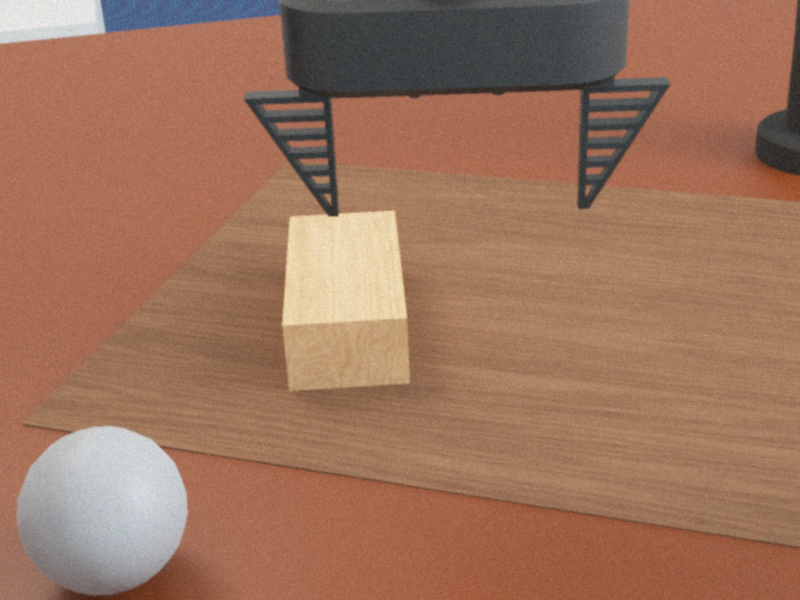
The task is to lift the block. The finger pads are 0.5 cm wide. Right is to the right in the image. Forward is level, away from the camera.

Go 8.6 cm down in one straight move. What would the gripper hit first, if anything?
Nothing
